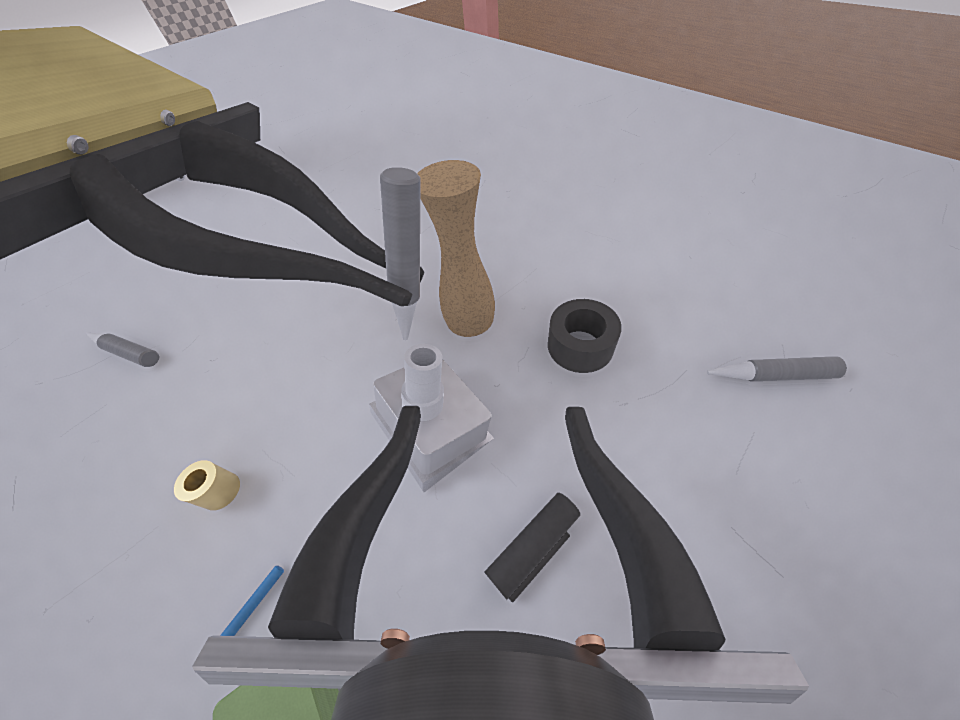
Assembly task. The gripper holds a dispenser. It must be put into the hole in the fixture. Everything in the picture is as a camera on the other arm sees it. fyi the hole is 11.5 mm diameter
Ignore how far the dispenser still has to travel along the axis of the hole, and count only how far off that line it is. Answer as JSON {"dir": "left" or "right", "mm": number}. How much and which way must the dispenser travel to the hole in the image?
{"dir": "right", "mm": 7.8}
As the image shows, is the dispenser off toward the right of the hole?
No
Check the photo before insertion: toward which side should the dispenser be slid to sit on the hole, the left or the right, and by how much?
The right, 7.8 mm
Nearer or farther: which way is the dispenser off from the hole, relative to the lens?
Farther
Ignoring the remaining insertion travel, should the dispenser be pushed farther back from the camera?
No.
